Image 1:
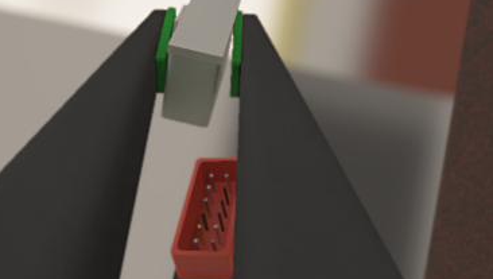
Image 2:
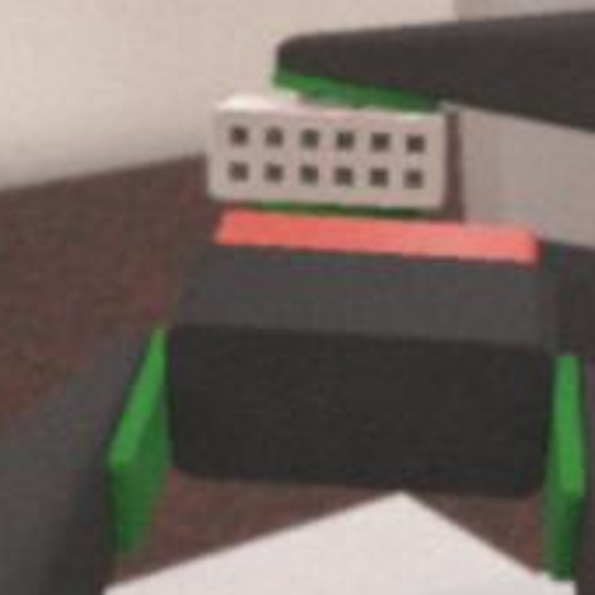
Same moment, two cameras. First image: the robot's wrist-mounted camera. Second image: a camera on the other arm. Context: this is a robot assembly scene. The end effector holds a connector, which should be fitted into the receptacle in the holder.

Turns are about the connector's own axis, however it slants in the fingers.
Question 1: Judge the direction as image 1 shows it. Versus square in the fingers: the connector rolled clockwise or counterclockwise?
clockwise

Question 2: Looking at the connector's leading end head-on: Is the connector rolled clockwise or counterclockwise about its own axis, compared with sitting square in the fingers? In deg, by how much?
counterclockwise, 7°

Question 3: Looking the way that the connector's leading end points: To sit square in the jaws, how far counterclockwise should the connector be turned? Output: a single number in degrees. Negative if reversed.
7

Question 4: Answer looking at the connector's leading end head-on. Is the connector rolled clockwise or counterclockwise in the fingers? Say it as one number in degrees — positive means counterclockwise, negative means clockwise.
7

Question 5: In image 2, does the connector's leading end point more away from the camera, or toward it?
toward

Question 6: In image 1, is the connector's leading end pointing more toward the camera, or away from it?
away
